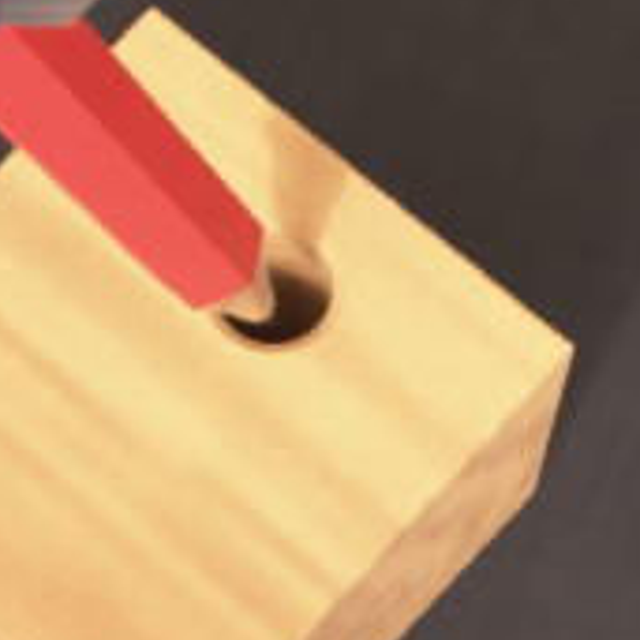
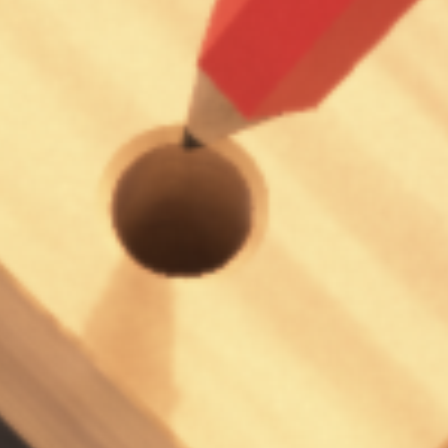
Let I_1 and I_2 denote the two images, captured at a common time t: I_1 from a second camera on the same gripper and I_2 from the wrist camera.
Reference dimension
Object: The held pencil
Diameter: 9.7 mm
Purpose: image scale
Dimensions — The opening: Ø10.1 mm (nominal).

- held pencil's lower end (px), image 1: [272, 320]
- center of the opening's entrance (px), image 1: [273, 284]
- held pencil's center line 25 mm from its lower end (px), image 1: [187, 230]
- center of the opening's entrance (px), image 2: [182, 206]
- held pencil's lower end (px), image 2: [188, 144]
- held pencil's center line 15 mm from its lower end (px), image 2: [247, 75]
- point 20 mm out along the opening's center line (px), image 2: [187, 115]
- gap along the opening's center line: 2.1 mm
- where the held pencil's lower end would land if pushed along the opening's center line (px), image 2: [187, 153]
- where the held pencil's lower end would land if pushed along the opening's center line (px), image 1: [272, 328]

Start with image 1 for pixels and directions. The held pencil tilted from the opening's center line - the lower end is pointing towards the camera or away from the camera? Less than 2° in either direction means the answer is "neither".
neither

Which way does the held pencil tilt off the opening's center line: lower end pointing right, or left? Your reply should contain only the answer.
right

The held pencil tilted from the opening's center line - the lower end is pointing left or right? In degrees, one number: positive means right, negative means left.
14

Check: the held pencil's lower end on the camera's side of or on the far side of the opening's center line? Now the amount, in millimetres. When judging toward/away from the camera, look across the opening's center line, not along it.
3.9 mm to the camera's side

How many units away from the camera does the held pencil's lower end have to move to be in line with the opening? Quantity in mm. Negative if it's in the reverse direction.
3.9
